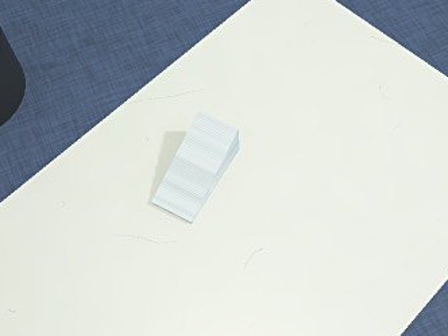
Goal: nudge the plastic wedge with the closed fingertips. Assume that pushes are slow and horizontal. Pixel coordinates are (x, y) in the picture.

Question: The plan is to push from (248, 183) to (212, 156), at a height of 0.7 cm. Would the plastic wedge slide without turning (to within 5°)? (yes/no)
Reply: no
